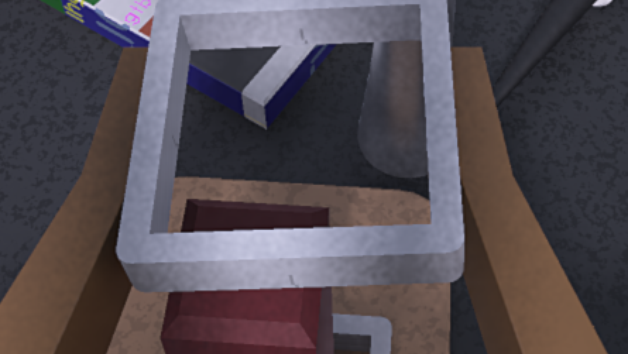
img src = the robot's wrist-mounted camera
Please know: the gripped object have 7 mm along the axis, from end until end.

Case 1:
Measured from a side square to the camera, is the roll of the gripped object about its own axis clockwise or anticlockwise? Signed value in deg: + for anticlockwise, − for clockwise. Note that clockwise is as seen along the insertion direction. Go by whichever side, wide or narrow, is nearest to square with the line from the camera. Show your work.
Across its leading end, its midline runs from [150, 150] to [454, 138]
Square to the camera, that would run from [150, 177] to [449, 112]
So it's rolled about 12° clockwise
Final answer: -12

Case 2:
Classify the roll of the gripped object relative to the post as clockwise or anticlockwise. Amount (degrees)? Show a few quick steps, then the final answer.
Across its leading end, its midline runs from [150, 150] to [454, 138]
Matched to the post, that would run from [152, 141] to [454, 147]
So it's rolled about 4° anticlockwise
Final answer: anticlockwise, 4°

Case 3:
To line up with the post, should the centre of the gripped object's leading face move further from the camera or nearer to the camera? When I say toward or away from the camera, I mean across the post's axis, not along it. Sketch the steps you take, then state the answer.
Leading end at [301, 144], post at [247, 262]
Gap along the axis ≈ 10.0 mm
Pushed straight on, it lands at [304, 187]
Its miss has a component of 66.8 px further from the camera
Scale that way ≈ 7.45 px/mm
Offset = 66.8 / 7.45 = 9.0 mm
Final answer: nearer

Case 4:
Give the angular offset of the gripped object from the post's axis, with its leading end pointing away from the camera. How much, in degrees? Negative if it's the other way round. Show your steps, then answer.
Leading end at [301, 144]
10 mm back along its center line: [291, 95]
If it were straight, that would be at [298, 95]
The difference has a component of 1.2 px further from the camera
At about 7.5 px/mm, that's 1.2 / 7.5 = 0.2 mm
Its rear end leans asin(0.2 / 10) = 1° that way, so its leading end points nearer to the camera
Final answer: -1
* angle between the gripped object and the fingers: 88°
